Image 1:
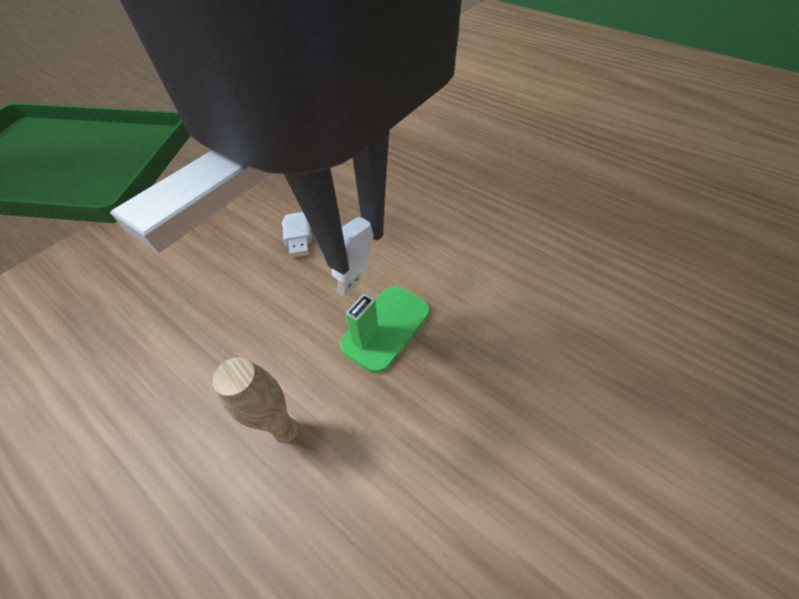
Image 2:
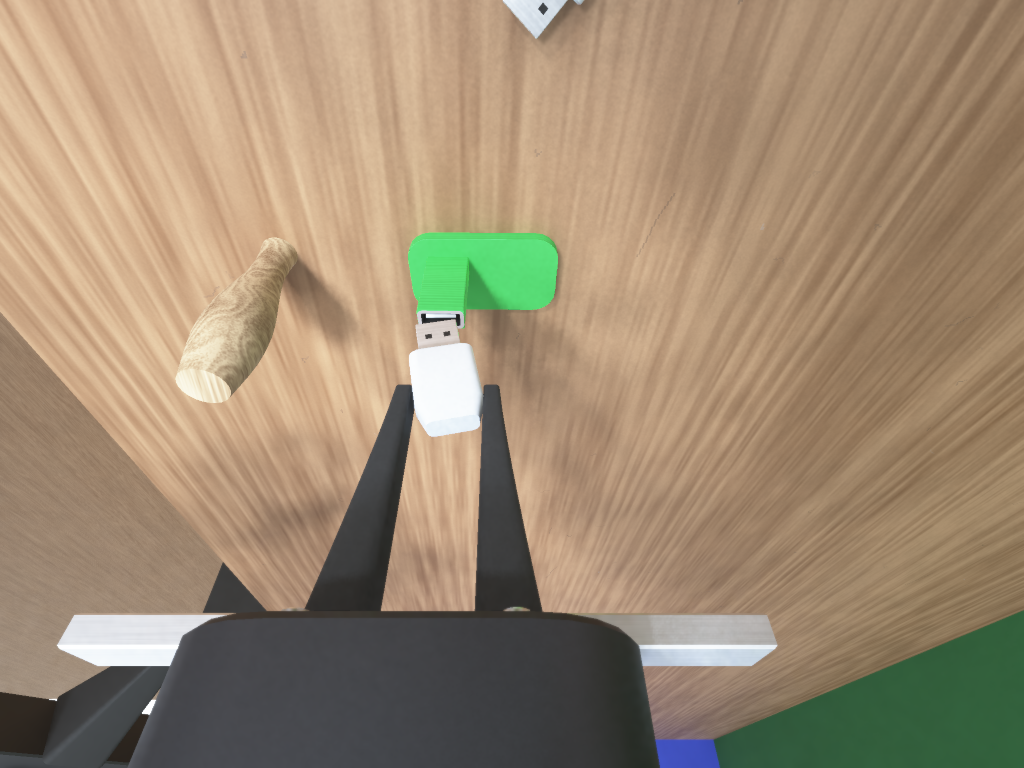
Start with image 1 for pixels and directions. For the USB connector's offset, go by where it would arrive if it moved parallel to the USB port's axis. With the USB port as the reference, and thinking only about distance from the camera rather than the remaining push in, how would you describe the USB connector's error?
Further from the camera than the target
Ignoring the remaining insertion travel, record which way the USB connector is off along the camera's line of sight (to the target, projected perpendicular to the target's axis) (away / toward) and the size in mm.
Away, 4.3 mm
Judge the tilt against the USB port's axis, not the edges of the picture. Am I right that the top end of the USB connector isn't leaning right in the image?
No
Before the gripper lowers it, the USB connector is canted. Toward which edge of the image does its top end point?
Right
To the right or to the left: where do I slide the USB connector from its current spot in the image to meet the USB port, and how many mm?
To the right, 3.9 mm
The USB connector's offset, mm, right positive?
-3.9 mm
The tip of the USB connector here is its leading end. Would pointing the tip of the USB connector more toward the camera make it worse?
Yes
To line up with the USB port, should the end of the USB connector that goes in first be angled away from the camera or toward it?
away
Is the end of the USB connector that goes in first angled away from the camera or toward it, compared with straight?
toward
